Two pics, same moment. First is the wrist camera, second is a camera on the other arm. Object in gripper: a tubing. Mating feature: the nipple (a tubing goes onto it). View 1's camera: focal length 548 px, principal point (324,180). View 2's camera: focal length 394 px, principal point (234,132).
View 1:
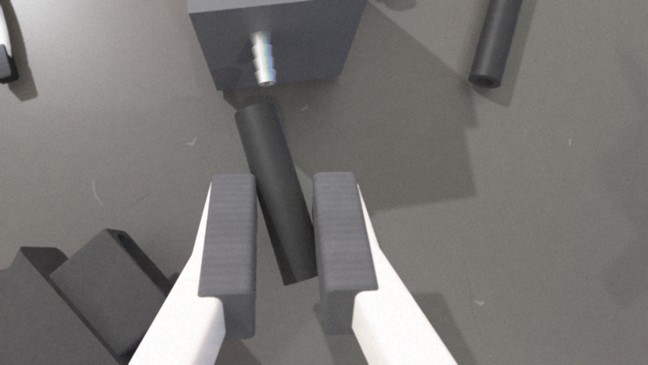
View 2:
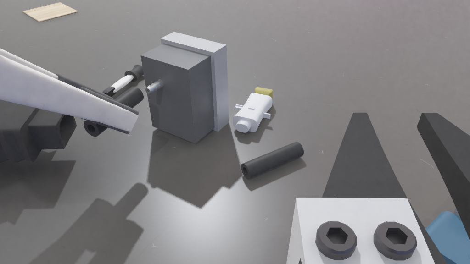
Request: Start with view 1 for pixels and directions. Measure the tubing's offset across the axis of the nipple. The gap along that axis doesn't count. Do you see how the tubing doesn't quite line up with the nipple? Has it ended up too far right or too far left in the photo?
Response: It's ended up too far left.
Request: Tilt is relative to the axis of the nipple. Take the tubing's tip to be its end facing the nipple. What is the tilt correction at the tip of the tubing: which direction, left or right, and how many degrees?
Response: Right, 8°
